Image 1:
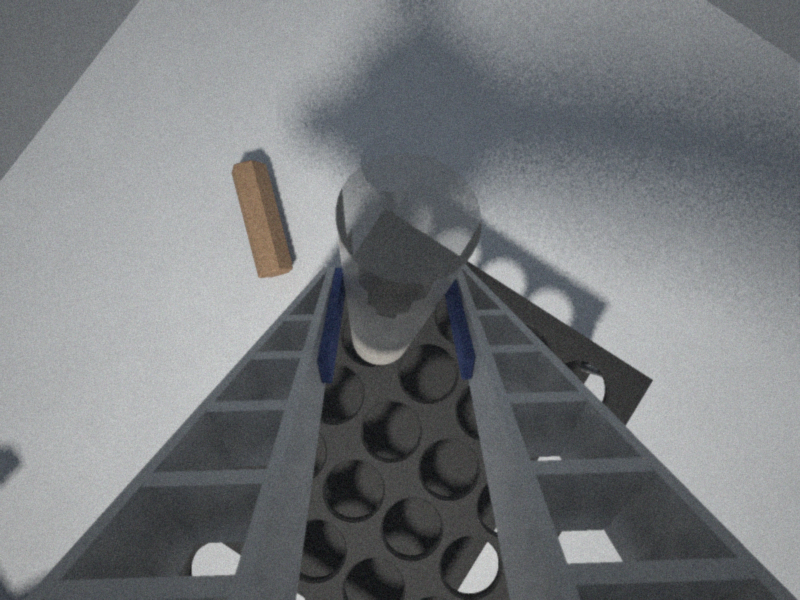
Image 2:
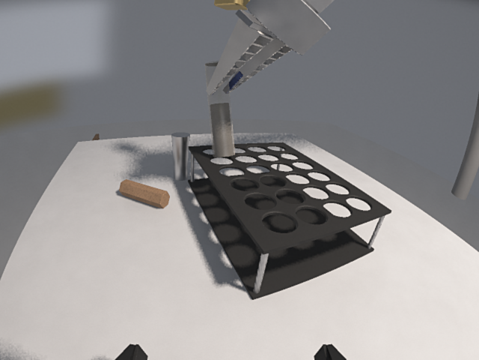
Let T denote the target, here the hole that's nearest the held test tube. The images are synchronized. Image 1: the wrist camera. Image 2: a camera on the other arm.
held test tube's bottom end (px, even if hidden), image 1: [380, 336]
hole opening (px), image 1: [371, 336]
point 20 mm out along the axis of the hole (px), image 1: [368, 339]
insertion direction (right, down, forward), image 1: [-0.01, 0.05, 1.00]
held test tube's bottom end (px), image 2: [224, 156]
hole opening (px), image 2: [221, 159]
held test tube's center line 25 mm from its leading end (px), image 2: [222, 135]
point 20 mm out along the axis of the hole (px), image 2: [222, 143]
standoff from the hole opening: 3.4 mm
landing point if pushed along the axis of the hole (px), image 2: [223, 158]
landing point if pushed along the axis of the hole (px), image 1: [381, 335]
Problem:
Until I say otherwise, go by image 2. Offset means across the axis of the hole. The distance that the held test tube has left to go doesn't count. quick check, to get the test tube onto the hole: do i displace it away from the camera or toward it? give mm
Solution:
toward the camera, 3.9 mm
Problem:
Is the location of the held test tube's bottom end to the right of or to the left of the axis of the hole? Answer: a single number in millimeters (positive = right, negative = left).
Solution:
2.7
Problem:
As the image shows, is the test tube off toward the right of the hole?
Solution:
Yes
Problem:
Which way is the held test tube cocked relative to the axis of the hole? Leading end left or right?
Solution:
right
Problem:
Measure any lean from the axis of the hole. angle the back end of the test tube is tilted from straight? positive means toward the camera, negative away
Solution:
-13°
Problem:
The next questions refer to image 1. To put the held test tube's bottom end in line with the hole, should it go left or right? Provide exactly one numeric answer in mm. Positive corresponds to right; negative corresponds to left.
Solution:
-4.7
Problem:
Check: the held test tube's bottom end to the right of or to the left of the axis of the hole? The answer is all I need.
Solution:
right
